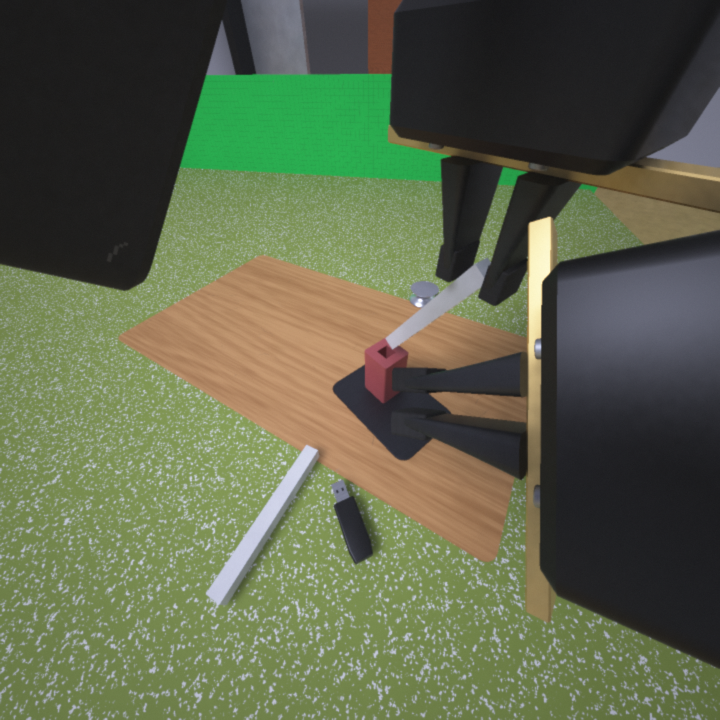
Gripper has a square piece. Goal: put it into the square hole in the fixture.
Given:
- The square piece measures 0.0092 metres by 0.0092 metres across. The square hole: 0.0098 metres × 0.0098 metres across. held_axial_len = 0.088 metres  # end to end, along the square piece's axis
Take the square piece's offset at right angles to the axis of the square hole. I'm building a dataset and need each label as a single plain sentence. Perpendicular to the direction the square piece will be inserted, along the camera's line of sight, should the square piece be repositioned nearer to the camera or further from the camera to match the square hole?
It should be repositioned nearer to the camera.
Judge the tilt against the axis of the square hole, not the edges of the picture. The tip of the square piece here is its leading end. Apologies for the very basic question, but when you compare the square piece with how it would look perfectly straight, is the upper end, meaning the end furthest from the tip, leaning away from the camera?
No
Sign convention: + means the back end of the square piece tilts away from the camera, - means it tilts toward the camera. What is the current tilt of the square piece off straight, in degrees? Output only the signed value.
-23
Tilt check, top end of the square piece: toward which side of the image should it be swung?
Left
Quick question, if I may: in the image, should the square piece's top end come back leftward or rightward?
It should come back 24° leftward.
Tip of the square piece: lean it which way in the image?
Right
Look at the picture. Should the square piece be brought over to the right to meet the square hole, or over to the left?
left
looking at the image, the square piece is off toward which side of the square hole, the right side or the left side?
the right side
